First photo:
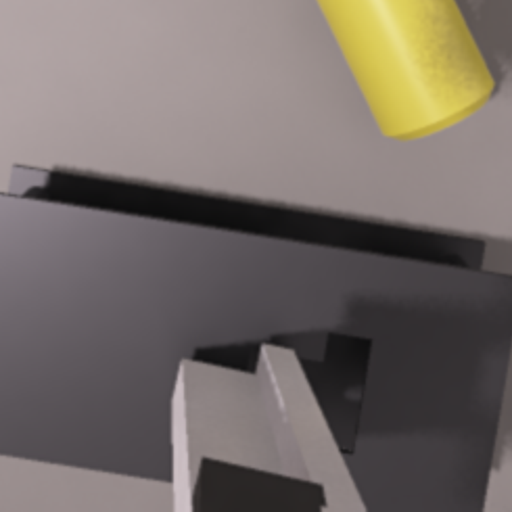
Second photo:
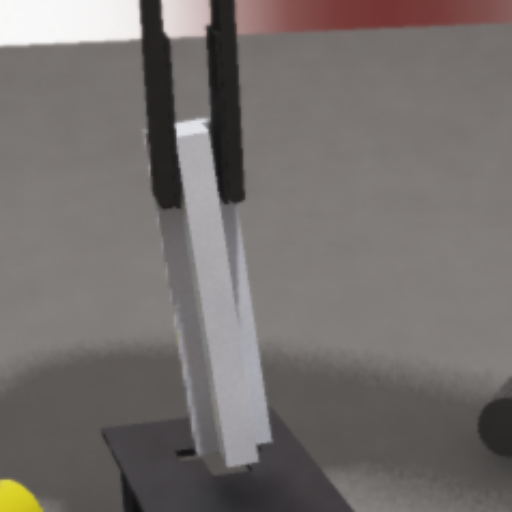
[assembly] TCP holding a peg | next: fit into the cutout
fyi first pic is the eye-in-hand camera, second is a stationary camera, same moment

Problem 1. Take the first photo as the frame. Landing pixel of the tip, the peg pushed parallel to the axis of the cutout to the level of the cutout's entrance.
[229, 379]
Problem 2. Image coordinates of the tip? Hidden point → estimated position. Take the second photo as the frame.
[237, 453]
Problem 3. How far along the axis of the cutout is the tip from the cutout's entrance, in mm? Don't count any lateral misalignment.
5.6 mm
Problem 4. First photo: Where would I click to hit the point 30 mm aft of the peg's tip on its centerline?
[242, 459]
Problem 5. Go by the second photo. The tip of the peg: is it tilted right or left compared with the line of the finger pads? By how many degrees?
Right, 5°
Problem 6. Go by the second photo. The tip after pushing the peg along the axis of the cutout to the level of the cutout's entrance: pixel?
[238, 476]
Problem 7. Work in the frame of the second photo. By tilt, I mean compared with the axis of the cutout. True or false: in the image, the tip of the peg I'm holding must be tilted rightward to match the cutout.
False
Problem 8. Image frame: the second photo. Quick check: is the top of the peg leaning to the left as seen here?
Yes.
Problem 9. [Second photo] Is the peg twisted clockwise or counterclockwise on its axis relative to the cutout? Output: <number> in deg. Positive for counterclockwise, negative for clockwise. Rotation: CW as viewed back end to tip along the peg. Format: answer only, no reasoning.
-4
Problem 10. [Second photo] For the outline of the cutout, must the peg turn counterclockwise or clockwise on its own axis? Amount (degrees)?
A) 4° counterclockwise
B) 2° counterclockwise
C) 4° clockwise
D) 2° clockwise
A
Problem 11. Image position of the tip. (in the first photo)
[229, 392]
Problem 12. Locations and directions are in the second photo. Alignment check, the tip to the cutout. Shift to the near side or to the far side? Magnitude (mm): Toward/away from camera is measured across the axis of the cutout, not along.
Far side, 12.2 mm
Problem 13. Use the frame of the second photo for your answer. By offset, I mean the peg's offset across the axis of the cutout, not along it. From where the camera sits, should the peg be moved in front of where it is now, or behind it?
behind
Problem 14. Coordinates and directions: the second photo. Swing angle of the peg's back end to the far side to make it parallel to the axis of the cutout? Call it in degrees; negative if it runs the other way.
-1
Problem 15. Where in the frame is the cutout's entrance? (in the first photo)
[304, 387]
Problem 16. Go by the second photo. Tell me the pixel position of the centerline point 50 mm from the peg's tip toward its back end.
[203, 235]
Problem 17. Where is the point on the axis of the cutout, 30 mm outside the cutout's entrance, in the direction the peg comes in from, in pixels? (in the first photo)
[321, 469]
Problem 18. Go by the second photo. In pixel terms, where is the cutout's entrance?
[224, 459]
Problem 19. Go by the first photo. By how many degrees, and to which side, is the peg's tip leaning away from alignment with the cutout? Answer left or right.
4 degrees, left
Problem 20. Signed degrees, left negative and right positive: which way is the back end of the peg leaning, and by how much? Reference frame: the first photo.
+4°
